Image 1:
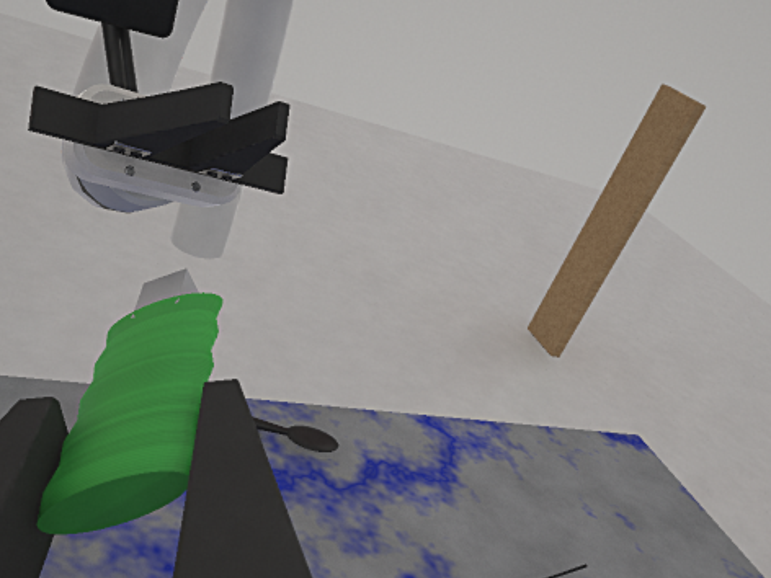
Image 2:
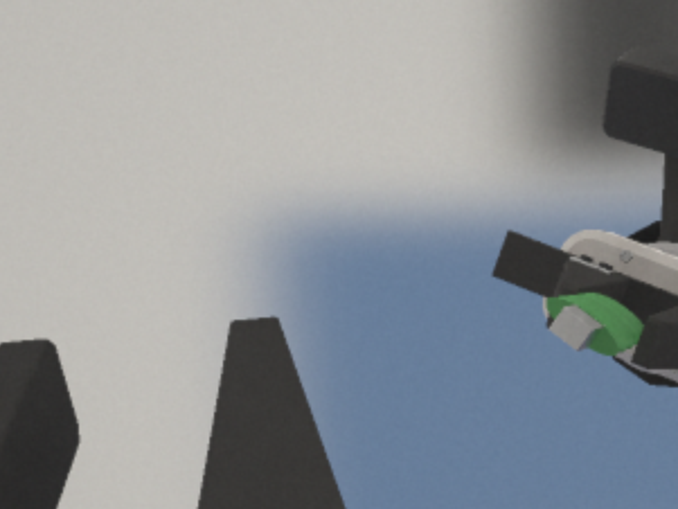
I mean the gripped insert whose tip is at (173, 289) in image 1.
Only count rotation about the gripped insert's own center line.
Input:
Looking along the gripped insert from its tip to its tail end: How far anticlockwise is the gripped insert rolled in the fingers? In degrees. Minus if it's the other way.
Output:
-15

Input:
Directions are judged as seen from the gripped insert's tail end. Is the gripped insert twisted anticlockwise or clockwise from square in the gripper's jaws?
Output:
Anticlockwise

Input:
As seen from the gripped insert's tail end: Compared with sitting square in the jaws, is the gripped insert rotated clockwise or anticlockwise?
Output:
Anticlockwise

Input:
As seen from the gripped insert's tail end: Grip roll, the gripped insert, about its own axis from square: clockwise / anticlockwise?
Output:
Anticlockwise
